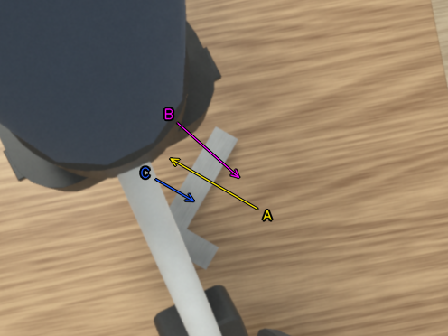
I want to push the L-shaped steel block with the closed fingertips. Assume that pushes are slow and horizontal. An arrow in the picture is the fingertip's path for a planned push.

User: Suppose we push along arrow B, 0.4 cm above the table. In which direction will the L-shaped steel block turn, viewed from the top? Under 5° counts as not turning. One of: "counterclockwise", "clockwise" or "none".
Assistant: clockwise
